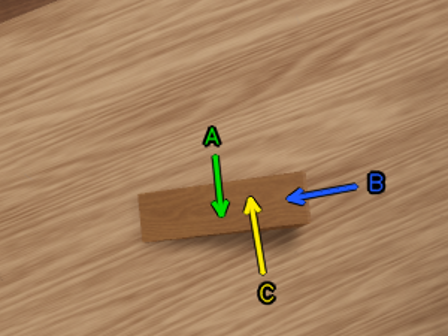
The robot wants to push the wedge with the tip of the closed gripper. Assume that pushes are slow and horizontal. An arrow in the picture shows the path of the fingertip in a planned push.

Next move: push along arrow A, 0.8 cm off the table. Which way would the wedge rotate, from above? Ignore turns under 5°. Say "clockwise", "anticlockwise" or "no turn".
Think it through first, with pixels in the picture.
The push goes from [215, 156] to [221, 214].
In the picture, it goes mostly down.
The center of mass is at [242, 206].
The push's line passes left of the center of mass.
Pushing down, left of the center of mass, turns it counterclockwise.
Answer: anticlockwise
